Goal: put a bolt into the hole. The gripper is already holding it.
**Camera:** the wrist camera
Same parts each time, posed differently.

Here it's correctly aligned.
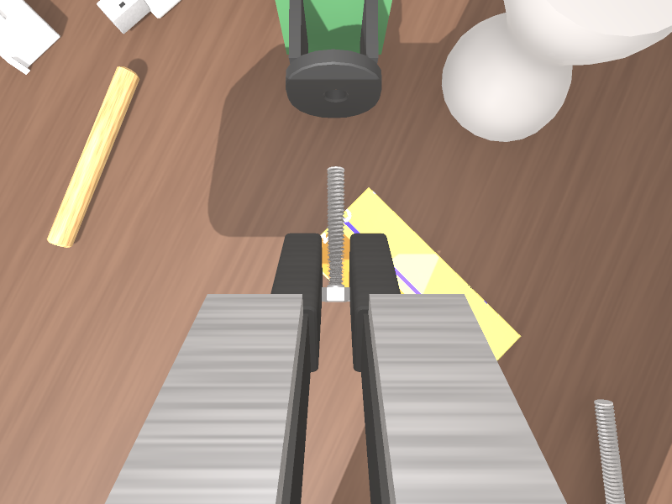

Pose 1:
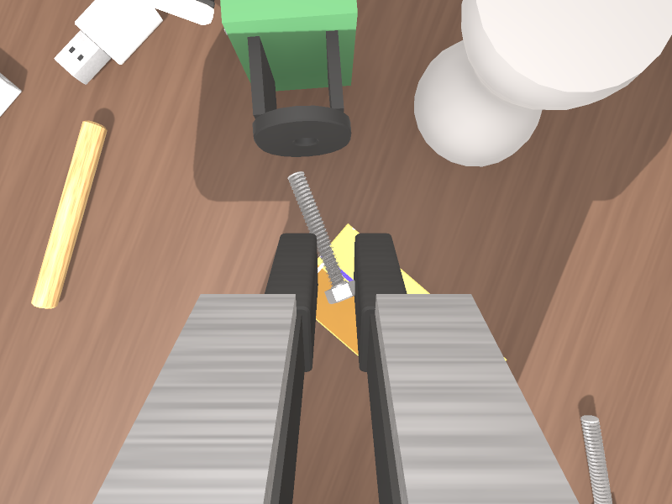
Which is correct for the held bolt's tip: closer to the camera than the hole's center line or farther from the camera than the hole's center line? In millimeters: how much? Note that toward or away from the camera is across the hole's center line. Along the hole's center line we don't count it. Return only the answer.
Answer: 0.5 mm closer
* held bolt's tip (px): (295, 174)
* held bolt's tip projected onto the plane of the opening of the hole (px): (293, 142)
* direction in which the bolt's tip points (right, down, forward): [-0.37, -0.93, 0.04]

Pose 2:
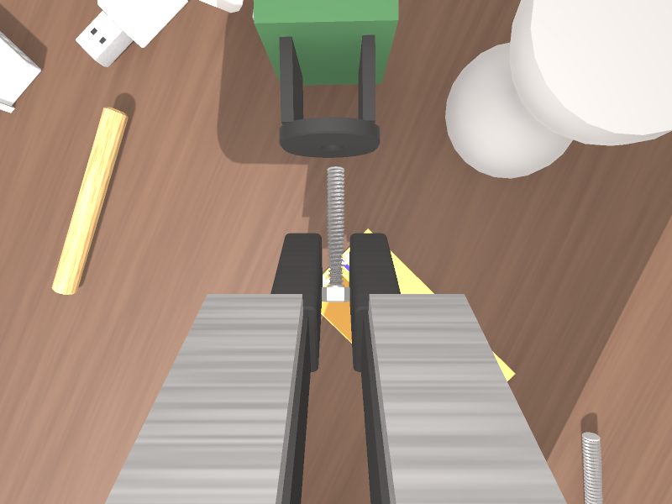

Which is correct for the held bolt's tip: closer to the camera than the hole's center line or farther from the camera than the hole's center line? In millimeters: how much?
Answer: 2.8 mm farther
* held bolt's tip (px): (335, 168)
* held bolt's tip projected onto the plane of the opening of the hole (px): (335, 149)
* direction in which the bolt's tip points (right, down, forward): [0.00, -1.00, 0.07]

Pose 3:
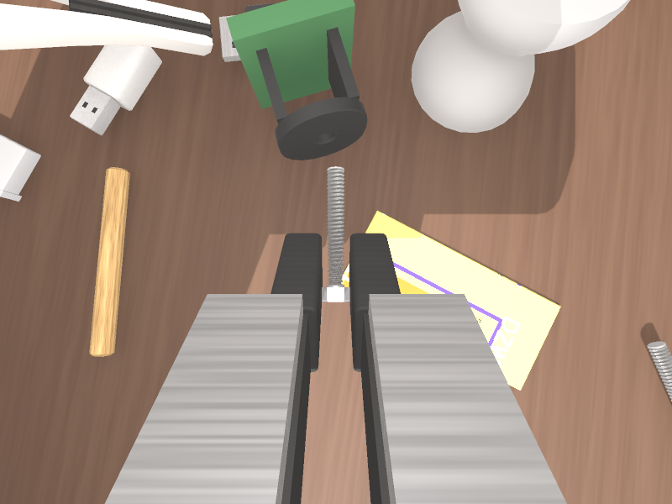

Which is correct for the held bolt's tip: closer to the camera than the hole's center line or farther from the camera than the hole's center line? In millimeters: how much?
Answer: 3.8 mm closer
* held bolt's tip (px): (335, 168)
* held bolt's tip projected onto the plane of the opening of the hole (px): (324, 133)
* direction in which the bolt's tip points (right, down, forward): [0.00, -1.00, 0.07]

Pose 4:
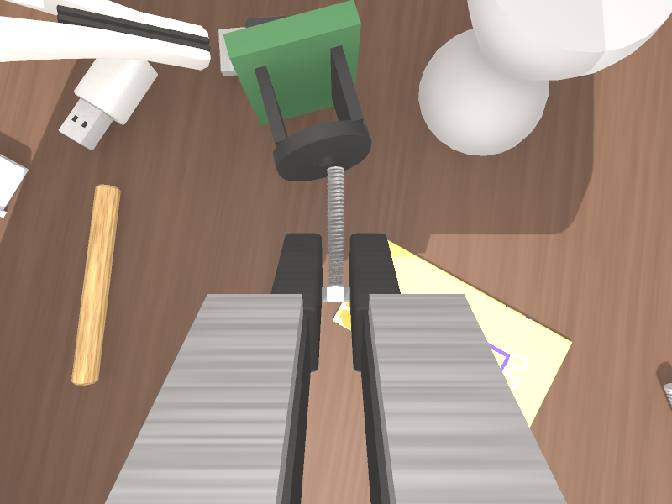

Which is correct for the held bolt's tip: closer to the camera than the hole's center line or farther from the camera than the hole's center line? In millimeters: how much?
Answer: 2.0 mm farther
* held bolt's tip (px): (335, 168)
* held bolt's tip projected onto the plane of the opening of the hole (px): (333, 161)
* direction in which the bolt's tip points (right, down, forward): [0.00, -1.00, 0.07]

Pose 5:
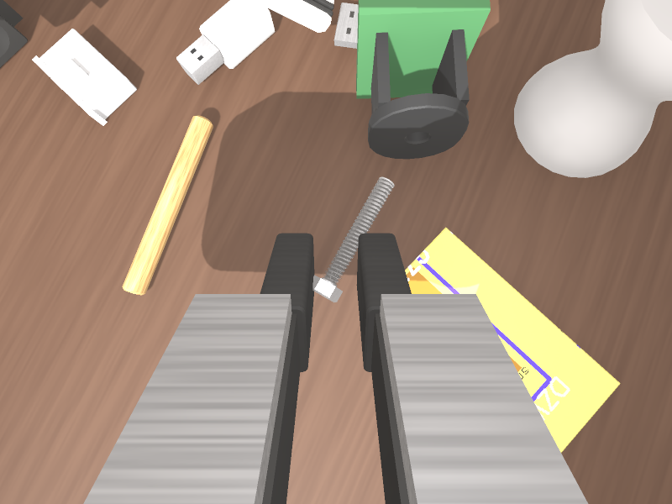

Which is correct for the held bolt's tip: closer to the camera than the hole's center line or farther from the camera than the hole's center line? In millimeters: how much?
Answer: 0.6 mm farther
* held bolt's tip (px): (387, 181)
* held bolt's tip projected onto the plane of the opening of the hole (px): (385, 142)
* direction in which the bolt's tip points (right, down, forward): [0.50, -0.86, 0.10]

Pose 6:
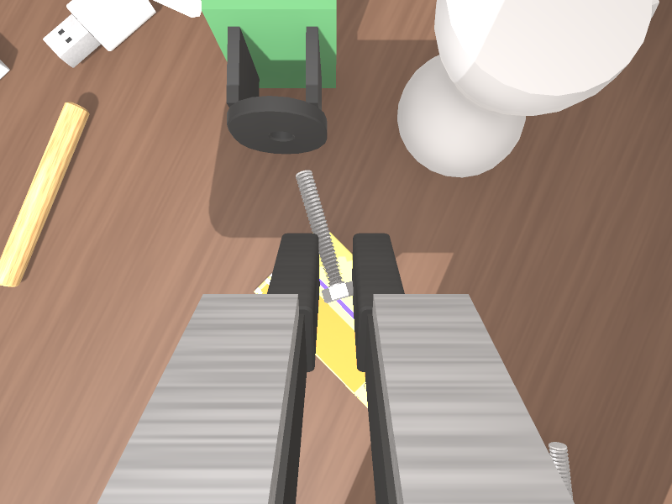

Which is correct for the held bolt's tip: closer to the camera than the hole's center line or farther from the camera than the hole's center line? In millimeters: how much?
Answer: 1.7 mm farther
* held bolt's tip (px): (303, 173)
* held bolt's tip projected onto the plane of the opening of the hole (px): (303, 139)
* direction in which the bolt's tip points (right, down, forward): [-0.29, -0.95, 0.11]

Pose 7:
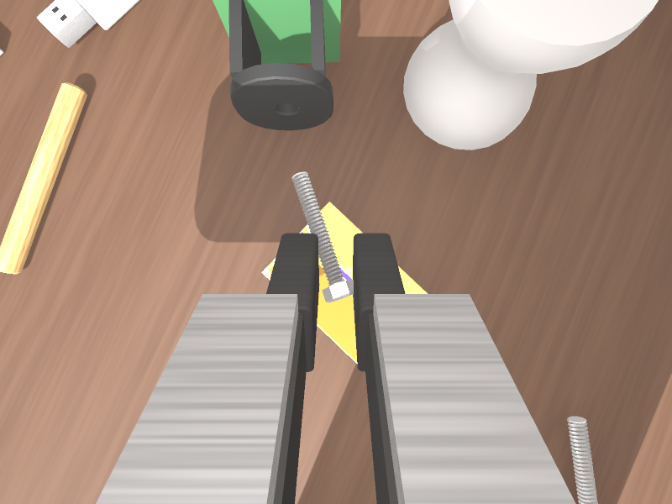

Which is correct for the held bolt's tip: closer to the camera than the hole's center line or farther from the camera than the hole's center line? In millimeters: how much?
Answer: 6.5 mm farther
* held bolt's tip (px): (299, 175)
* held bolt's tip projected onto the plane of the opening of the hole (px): (298, 119)
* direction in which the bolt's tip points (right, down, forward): [-0.33, -0.93, 0.15]
